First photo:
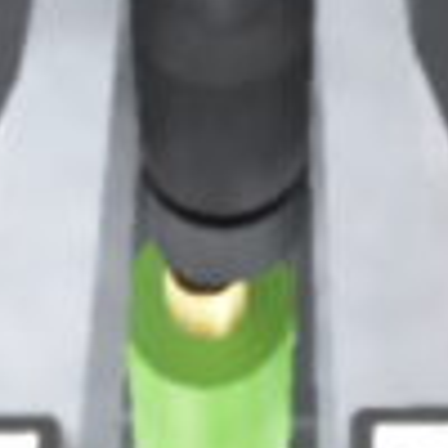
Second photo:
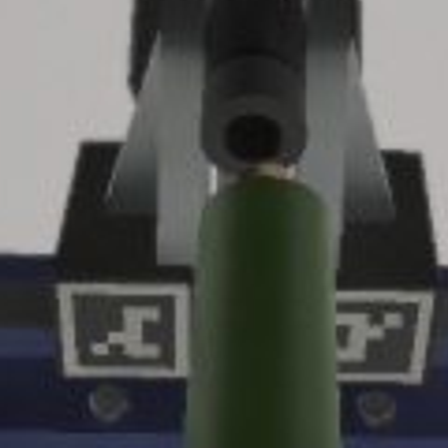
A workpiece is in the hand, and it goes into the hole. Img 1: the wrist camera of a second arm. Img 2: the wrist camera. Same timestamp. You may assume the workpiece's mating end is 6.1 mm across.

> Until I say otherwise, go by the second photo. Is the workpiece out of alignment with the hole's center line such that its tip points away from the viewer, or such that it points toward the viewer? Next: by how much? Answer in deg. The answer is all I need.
0 deg

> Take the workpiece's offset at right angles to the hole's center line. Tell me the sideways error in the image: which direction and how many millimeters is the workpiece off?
Right, 1.4 mm

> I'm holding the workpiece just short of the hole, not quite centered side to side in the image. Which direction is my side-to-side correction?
Leftward.
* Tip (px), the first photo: [206, 257]
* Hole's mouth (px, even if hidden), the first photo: [226, 203]
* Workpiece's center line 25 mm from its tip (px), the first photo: [211, 418]
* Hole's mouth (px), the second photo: [253, 138]
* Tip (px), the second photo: [266, 185]
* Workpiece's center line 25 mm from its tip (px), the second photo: [263, 387]
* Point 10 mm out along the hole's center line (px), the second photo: [251, 204]
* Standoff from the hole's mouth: 7.3 mm
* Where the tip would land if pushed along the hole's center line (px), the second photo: [267, 138]
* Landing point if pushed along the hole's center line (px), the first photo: [205, 202]
